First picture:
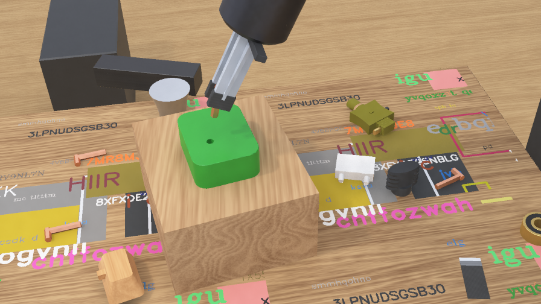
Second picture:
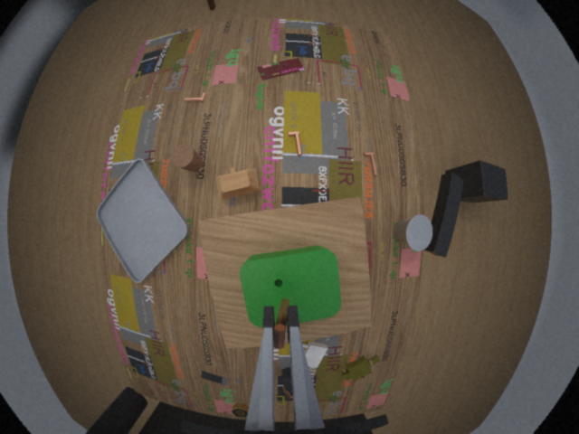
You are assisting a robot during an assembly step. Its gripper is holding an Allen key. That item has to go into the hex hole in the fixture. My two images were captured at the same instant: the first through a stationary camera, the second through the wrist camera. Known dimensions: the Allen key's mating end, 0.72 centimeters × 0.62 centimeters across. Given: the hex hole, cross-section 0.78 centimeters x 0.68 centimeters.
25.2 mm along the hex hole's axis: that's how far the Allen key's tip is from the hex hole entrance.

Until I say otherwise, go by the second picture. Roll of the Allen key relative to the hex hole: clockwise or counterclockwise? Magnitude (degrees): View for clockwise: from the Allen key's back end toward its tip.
Can't tell exactly from this view: probably between 26° clockwise and 3° counterclockwise. A closer look or another angle would help.
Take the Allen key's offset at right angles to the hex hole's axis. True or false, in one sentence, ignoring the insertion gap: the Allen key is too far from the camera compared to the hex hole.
True, it is too far from the camera.
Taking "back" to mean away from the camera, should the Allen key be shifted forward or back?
forward
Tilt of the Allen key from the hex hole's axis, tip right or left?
right
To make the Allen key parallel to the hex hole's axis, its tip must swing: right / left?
left
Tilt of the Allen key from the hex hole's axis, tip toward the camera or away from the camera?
toward
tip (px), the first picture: [214, 116]
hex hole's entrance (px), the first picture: [210, 141]
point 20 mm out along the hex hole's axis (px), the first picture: [208, 124]
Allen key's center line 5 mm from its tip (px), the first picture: [214, 112]
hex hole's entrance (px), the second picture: [278, 283]
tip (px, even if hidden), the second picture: [285, 301]
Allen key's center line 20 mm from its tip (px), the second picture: [282, 317]
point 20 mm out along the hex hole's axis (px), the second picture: [278, 290]
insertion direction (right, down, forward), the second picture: [-0.01, 0.02, 1.00]
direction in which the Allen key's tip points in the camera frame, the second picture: [0.12, -0.16, 0.98]
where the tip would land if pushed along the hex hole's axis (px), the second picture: [284, 290]
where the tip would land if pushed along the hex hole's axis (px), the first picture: [216, 137]
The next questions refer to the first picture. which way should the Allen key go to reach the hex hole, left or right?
left
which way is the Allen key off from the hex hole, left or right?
right
